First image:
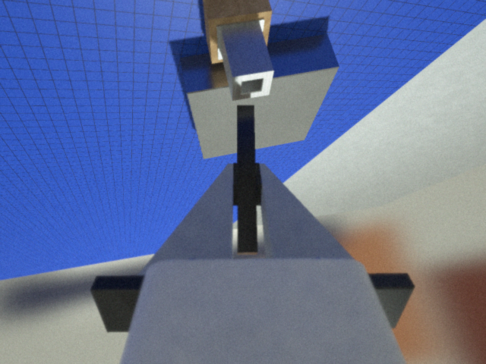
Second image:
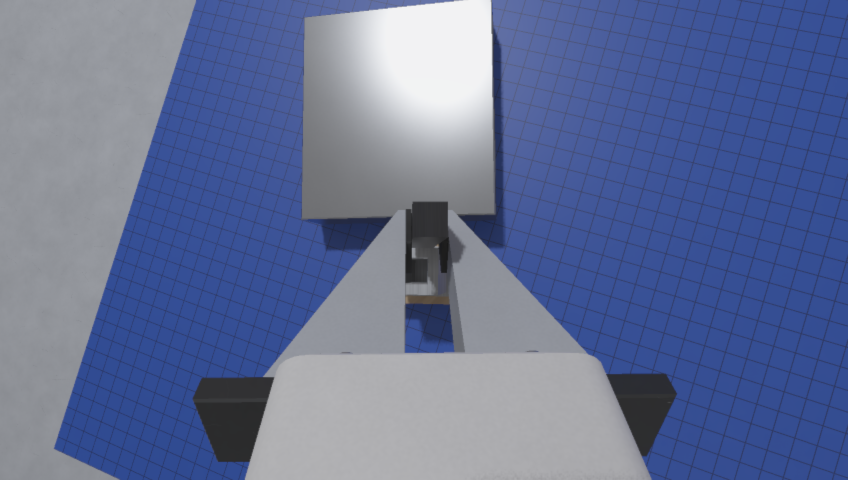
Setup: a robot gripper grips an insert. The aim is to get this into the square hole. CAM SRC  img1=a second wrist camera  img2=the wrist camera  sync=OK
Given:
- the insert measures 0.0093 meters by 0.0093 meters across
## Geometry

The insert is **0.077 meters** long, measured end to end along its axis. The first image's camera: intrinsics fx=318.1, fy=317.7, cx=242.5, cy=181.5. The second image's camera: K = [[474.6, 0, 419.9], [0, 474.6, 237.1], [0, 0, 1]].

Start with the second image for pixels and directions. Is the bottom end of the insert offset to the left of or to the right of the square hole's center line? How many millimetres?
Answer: 3.9 mm right
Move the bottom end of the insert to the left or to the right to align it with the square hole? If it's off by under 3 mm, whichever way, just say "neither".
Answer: left
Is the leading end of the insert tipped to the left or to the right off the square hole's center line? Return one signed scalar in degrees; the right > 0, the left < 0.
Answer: -12
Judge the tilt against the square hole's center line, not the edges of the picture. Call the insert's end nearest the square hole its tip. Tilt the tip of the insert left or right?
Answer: Right
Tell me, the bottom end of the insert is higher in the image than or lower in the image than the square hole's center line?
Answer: higher
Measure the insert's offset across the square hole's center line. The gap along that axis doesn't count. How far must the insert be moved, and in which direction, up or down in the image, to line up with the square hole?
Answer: 14.2 mm down
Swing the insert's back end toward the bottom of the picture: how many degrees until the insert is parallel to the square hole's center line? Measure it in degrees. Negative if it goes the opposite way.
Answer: -1
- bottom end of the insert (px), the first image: (245, 109)
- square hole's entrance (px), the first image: (251, 86)
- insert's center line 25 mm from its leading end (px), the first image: (245, 151)
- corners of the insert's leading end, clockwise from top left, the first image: (236, 104), (254, 105), (253, 114), (236, 114)
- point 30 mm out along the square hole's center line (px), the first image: (265, 139)
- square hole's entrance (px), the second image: (414, 270)
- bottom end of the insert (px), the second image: (422, 237)
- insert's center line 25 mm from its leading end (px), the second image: (423, 233)
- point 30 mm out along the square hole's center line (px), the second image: (399, 270)
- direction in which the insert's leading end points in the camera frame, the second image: [-0.02, 0.06, 1.00]
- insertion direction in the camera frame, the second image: [0.18, 0.07, 0.98]
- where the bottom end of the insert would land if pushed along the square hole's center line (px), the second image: (423, 237)
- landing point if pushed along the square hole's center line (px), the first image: (243, 103)
